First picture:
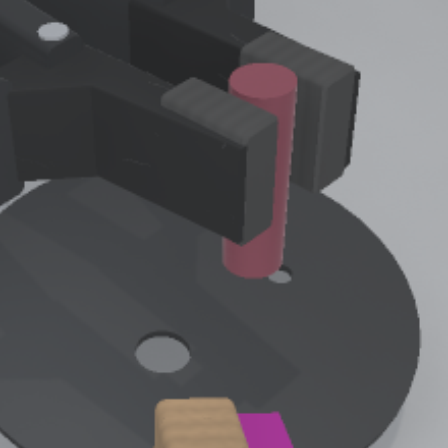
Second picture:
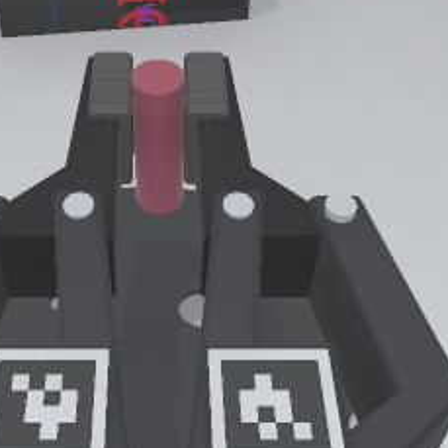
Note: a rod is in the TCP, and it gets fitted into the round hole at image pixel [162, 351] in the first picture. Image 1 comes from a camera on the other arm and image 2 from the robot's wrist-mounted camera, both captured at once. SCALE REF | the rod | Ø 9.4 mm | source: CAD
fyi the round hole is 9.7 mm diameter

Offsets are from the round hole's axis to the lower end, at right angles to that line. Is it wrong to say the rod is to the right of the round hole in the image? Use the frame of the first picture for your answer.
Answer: No

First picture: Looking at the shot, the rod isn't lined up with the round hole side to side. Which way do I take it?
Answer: Left

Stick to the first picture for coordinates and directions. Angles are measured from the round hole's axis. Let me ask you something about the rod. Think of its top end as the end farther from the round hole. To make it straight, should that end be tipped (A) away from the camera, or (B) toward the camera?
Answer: B

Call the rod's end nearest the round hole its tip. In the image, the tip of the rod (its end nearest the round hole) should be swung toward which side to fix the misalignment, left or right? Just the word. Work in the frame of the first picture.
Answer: left

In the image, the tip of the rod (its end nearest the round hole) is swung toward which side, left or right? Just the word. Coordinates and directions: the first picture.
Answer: right
